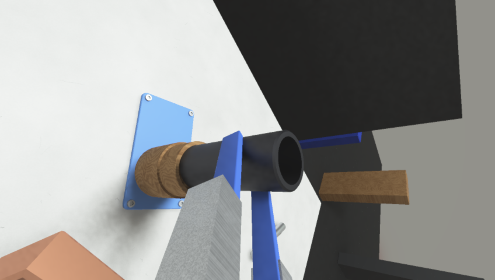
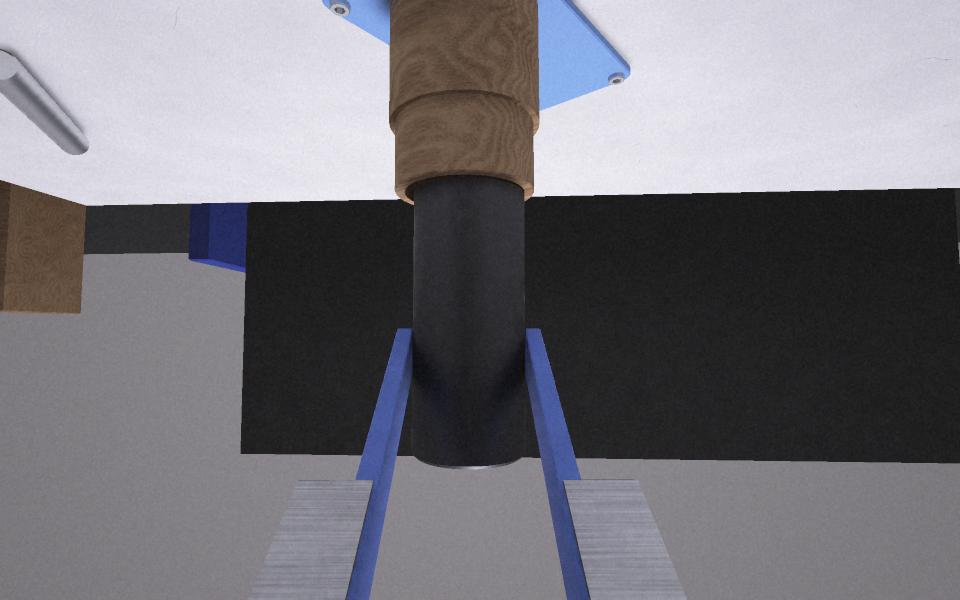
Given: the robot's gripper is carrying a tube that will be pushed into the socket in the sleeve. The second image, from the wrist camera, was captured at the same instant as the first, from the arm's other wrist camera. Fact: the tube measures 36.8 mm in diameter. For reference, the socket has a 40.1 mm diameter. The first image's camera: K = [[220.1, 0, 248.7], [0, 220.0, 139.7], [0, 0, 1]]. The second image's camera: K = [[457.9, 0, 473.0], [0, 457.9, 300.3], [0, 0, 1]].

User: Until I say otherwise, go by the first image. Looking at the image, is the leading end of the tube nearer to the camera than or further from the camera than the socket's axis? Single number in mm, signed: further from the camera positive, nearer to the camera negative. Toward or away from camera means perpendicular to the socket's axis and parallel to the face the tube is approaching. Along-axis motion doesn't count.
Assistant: -0.8
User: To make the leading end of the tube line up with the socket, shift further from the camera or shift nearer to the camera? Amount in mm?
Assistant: Further, 0.8 mm
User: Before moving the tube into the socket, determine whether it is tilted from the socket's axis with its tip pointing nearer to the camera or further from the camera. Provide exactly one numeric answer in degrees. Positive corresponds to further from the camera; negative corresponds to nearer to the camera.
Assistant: 0
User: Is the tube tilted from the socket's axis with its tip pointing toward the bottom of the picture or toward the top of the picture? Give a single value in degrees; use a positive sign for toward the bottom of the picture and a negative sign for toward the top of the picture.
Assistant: 0
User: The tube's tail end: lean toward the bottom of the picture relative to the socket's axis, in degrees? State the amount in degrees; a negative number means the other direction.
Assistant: 0
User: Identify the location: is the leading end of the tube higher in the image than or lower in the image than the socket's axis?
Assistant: Higher
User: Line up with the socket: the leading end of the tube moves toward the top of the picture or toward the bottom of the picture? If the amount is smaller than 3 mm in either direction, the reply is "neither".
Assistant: neither
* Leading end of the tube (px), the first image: [199, 167]
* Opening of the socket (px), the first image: [199, 168]
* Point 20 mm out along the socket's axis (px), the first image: [216, 167]
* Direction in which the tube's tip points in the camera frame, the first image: [-0.78, 0.12, 0.62]
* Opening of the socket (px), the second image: [464, 194]
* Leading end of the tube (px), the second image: [469, 195]
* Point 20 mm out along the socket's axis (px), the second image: [464, 253]
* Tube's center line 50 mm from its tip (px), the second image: [468, 344]
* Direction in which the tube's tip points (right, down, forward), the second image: [0.00, -1.00, 0.06]
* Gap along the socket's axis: 0.2 mm
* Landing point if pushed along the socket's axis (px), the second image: [469, 194]
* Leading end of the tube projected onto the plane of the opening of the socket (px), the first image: [198, 167]
